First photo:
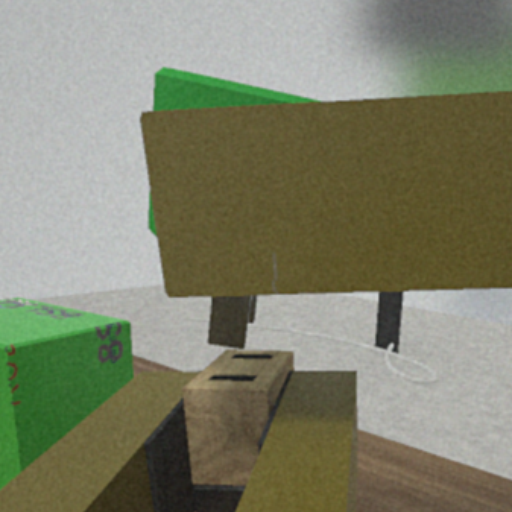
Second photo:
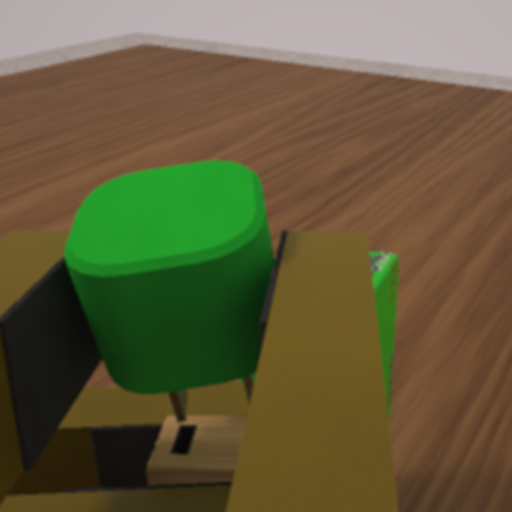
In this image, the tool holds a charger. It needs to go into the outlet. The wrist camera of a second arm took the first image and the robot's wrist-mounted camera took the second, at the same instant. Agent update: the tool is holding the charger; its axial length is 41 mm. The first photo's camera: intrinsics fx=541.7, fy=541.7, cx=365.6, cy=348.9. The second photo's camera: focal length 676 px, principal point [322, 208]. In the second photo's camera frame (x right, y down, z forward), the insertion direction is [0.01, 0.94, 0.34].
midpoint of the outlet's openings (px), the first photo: [243, 366]
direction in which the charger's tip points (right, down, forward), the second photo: [0.11, 0.85, 0.52]
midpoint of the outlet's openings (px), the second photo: [219, 439]
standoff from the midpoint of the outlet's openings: 6 mm
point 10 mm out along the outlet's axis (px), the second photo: [215, 392]
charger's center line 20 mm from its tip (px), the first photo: [244, 225]
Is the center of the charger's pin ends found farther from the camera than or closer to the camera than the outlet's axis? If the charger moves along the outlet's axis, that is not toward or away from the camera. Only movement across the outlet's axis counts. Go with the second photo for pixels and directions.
farther
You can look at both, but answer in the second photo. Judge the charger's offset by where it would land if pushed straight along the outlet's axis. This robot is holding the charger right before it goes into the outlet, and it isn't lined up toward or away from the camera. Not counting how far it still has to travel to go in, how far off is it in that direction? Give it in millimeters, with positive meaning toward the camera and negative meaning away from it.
-2 mm
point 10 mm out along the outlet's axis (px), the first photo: [239, 314]
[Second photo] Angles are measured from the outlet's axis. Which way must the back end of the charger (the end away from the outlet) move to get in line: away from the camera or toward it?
Away from the camera
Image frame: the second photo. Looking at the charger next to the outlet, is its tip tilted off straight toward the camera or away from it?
Its tip is tilted off away from the camera.
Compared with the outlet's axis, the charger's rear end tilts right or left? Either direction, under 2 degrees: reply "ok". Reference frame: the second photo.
left
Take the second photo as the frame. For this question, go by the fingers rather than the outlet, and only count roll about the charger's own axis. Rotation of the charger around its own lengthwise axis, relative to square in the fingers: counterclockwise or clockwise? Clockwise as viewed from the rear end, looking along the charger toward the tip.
counterclockwise
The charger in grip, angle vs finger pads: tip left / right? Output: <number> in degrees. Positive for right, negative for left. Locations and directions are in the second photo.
5
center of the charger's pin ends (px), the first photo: [232, 332]
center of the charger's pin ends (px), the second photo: [218, 403]
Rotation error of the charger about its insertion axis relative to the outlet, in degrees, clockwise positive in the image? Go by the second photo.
-8
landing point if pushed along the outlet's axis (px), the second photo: [220, 433]
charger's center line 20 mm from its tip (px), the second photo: [195, 318]
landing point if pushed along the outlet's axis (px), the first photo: [234, 366]
